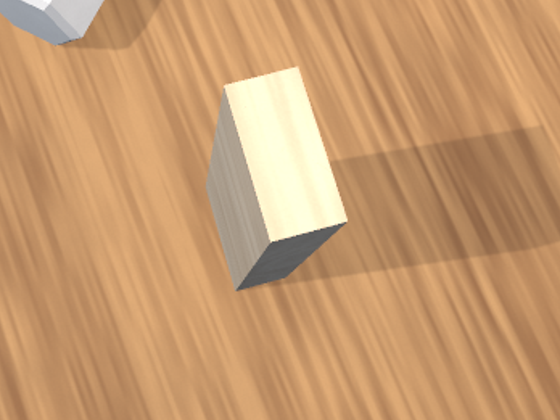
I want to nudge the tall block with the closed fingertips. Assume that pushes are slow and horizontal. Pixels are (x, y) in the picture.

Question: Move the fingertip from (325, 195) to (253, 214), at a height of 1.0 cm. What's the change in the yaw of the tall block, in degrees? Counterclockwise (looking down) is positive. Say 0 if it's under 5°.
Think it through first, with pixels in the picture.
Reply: In the picture, it goes mostly left.
The center of mass is at (260, 200). Projected to the push's height, it's at (247, 227).
The push's line passes above the center of mass.
Pushing left, above the center of mass, turns it counterclockwise.
Answer: 28
